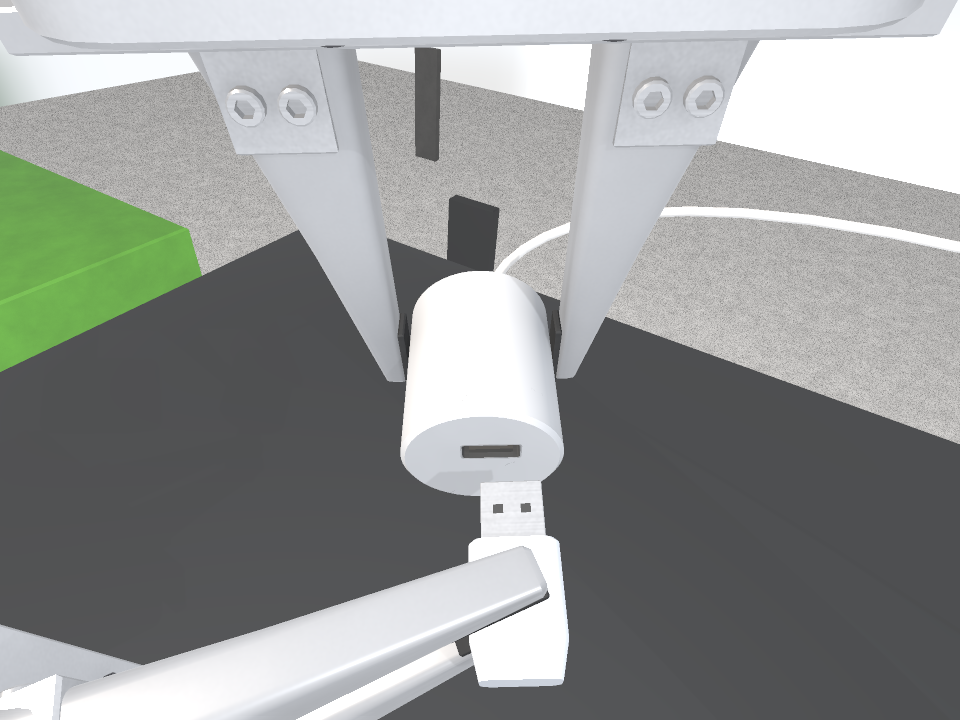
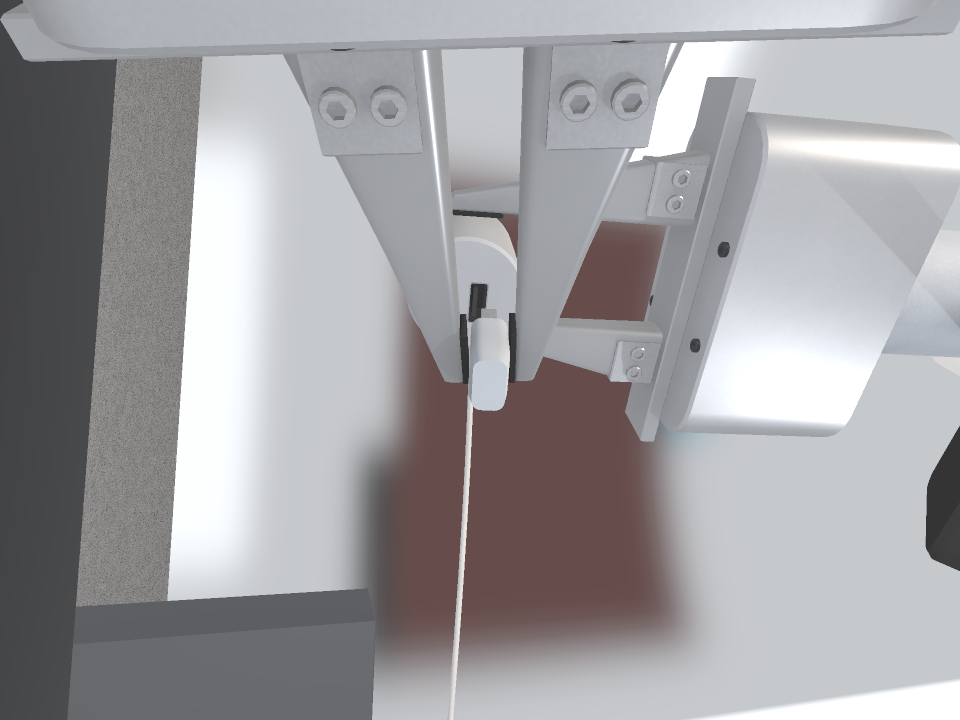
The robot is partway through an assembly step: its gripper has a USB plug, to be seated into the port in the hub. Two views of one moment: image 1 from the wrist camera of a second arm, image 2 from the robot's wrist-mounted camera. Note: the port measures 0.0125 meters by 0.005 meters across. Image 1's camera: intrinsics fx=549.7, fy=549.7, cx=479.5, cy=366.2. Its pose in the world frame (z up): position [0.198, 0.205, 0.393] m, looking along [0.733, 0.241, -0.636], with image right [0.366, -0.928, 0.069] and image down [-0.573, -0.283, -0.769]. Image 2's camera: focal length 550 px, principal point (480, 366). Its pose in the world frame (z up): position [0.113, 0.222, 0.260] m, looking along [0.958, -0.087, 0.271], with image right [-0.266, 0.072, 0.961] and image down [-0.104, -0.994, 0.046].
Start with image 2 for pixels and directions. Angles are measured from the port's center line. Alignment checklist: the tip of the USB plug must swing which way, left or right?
left
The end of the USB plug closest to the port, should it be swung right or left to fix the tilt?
It should be swung left.
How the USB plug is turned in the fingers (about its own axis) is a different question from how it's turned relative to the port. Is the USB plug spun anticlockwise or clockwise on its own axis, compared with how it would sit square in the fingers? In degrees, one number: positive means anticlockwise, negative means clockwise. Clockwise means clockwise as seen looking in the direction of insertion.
-4.3
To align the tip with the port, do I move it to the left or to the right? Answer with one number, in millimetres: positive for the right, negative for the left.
-2.2
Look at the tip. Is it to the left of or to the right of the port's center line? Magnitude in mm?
2.2 mm right
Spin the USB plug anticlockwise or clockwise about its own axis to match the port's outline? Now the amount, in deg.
2.0° clockwise
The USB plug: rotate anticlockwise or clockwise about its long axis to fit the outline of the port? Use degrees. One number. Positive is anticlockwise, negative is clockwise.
-2.0
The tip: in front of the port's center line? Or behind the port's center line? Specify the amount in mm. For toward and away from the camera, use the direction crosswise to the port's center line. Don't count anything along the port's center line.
4.1 mm behind
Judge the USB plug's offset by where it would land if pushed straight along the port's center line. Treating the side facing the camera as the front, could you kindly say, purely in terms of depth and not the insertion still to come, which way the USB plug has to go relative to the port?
Toward the front
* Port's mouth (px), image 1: (491, 451)
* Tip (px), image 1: (510, 485)
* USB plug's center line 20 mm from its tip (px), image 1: (516, 589)
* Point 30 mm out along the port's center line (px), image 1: (495, 595)
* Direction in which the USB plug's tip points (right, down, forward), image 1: [-0.02, -0.79, 0.61]
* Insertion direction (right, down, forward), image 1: [-0.02, -0.77, 0.64]
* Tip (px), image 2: (487, 327)
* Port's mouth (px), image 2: (477, 303)
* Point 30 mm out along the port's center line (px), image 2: (481, 346)
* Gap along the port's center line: 9.7 mm
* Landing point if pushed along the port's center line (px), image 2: (486, 314)
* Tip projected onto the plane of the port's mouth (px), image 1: (508, 443)
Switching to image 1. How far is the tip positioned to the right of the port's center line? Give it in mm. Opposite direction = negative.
3.7
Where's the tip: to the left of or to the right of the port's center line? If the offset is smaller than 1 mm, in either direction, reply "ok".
Right
